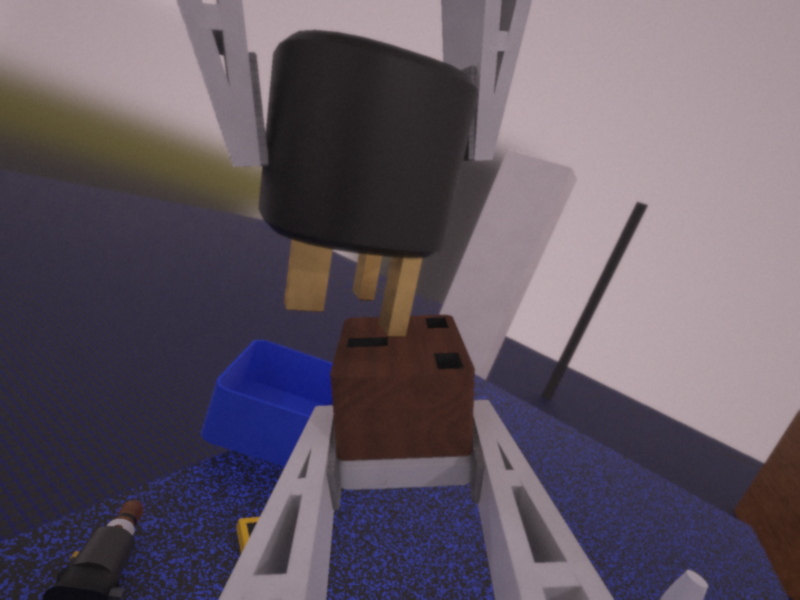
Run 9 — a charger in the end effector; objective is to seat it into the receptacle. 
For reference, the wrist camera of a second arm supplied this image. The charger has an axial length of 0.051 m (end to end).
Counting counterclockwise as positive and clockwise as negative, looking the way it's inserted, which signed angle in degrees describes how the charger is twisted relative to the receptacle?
20°
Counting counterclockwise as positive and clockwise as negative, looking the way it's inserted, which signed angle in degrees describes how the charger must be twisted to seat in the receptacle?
-20°
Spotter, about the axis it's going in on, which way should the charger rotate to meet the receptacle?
Clockwise
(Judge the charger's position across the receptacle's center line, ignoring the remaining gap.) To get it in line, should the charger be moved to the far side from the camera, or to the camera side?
To the camera side, 3.1 mm.
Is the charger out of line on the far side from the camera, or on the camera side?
On the far side from the camera, 3.1 mm.
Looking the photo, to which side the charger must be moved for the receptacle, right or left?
Right
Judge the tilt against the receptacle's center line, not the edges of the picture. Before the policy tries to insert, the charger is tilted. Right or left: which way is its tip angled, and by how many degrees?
Left, 12 degrees
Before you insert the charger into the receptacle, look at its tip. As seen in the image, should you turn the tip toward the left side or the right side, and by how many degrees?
The right side, 12 degrees
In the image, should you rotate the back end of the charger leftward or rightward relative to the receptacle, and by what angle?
Leftward, 12°
